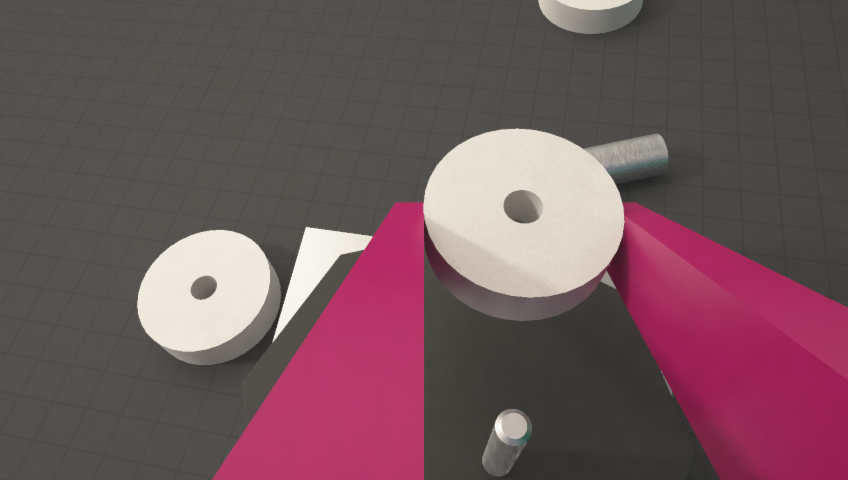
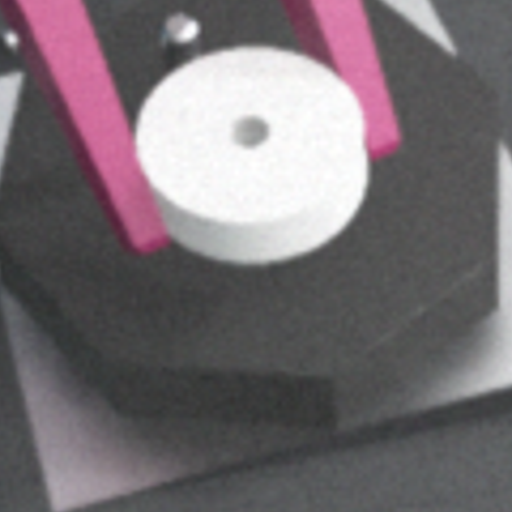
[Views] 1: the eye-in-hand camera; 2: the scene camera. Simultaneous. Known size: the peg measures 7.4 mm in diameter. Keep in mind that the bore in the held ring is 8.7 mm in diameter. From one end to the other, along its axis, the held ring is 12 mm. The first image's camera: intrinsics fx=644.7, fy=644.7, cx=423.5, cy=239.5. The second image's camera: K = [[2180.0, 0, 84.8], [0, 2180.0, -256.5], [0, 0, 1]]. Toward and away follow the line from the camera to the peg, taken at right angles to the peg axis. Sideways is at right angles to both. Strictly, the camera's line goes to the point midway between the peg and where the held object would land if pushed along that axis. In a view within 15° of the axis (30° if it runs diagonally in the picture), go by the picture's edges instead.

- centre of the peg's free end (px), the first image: [514, 425]
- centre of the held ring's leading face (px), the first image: [516, 235]
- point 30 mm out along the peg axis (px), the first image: [537, 378]
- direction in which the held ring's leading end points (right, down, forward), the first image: [0.00, 0.50, 0.87]
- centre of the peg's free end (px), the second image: [177, 24]
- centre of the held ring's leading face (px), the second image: [253, 173]
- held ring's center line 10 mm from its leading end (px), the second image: [250, 139]
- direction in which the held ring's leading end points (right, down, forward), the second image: [0.12, 0.78, 0.62]
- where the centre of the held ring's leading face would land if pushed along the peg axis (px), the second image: [253, 174]
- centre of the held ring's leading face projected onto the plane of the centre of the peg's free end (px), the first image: [516, 235]
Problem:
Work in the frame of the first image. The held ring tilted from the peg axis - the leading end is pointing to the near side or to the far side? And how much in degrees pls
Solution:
0°
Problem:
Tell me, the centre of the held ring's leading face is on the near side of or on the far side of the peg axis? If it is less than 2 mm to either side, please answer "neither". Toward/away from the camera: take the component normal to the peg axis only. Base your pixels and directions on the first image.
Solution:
far side
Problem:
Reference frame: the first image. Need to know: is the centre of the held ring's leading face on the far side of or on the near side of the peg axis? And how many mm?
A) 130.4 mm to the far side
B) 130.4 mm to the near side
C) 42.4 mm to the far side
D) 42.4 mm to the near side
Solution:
C
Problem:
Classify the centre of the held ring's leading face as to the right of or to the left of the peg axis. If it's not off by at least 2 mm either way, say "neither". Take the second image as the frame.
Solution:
right
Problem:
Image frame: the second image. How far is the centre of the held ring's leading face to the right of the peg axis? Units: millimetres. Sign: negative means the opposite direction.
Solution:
+11.7
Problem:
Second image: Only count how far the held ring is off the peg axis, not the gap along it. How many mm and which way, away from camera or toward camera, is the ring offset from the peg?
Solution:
42.4 mm toward the camera.
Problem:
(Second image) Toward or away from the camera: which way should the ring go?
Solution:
Away from the camera
